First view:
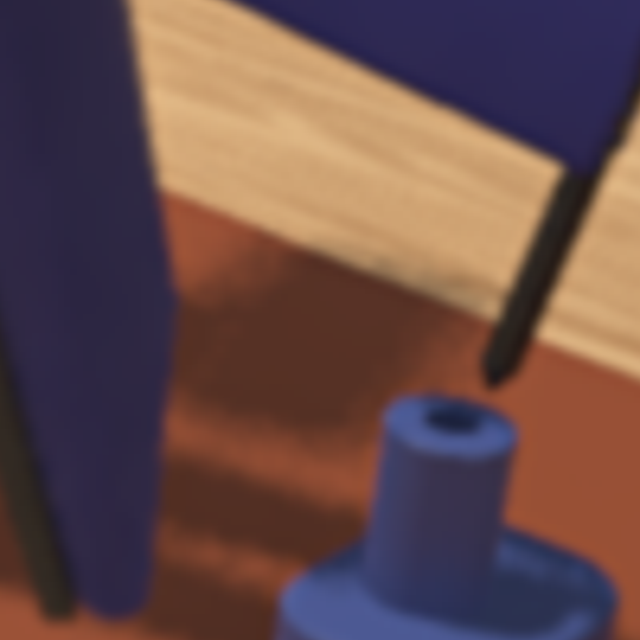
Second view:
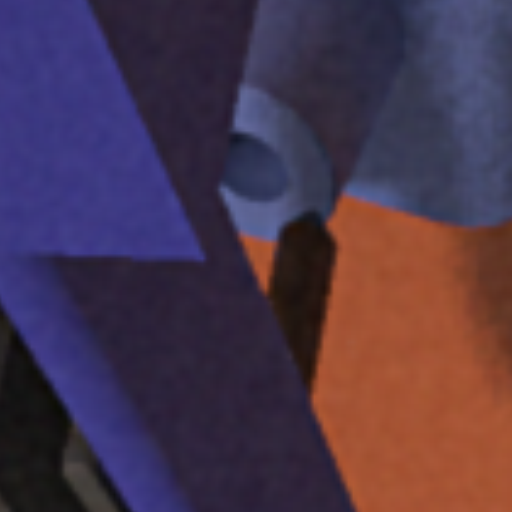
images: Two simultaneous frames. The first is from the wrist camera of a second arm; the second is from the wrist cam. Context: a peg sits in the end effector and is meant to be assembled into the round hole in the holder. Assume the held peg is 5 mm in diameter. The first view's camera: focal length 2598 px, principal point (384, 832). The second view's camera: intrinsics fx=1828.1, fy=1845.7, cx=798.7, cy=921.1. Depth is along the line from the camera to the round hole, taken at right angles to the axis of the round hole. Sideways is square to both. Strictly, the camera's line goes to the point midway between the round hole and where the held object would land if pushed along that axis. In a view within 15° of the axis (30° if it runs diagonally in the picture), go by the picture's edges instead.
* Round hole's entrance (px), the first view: (453, 422)
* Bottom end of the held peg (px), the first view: (489, 389)
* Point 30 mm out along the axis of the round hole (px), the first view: (496, 159)
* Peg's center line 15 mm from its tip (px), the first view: (541, 269)
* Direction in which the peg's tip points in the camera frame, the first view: [-0.36, 0.79, 0.50]
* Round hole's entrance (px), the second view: (248, 167)
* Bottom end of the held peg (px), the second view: (313, 213)
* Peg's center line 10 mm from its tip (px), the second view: (295, 312)
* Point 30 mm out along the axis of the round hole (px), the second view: (119, 417)
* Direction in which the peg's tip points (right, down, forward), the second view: [0.06, -0.94, 0.35]
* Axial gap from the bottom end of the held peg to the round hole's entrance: 2.2 mm
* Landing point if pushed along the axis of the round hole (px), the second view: (321, 196)
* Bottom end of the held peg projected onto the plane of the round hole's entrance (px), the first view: (486, 408)
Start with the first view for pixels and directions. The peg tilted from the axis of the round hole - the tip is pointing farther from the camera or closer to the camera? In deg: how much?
3° closer
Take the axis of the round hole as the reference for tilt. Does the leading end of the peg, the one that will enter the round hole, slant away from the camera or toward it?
toward
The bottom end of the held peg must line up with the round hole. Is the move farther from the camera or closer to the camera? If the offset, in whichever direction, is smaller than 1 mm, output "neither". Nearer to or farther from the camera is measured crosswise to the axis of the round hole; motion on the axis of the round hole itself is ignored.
Closer
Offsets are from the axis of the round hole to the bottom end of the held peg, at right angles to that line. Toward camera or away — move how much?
5.2 mm toward the camera.
